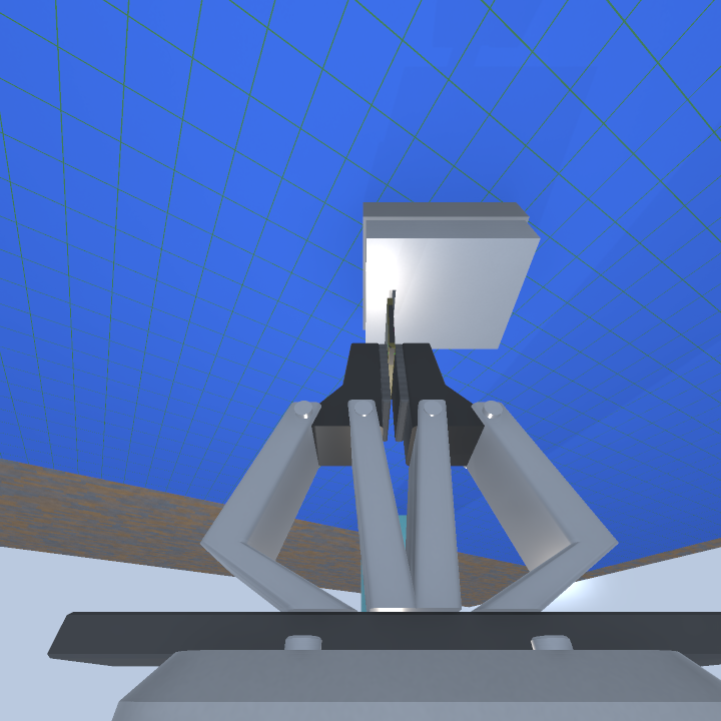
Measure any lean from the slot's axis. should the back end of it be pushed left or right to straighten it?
right

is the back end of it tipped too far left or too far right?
left

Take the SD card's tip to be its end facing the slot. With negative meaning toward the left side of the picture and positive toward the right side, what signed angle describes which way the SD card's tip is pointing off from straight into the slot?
+1.8°

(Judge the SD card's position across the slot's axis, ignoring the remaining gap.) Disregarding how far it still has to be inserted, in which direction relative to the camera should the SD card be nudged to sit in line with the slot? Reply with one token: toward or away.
away

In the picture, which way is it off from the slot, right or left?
left

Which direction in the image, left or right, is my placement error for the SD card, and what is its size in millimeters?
Left, 1.4 mm

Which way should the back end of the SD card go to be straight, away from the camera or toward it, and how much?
Away from the camera, 6.7 degrees.

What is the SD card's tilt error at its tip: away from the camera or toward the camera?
The tip is off by 6.7° away from the camera.

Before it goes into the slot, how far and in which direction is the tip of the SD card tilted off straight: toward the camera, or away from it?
6.7° away from the camera
